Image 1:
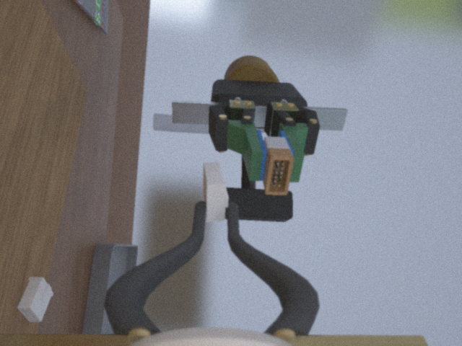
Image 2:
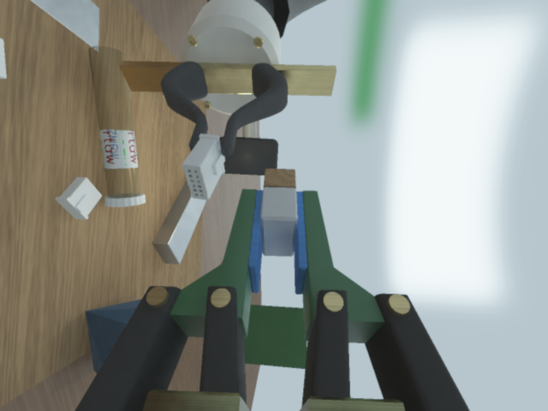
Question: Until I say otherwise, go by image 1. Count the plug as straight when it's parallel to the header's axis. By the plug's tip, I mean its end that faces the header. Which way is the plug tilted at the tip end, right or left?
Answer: Left

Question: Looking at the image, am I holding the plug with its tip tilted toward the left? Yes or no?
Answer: Yes

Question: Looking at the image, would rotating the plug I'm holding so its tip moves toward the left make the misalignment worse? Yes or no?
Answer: Yes

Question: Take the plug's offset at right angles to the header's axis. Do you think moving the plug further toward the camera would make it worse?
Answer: Yes

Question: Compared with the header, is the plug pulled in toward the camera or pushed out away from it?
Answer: Pulled in

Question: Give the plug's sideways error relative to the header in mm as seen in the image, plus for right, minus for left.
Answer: -33.0 mm
